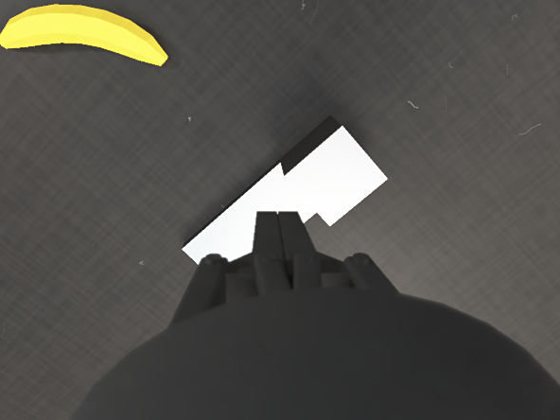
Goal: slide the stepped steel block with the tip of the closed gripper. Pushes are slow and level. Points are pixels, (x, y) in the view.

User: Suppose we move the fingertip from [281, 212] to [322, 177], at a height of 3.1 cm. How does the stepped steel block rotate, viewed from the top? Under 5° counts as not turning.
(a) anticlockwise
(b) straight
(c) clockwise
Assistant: b
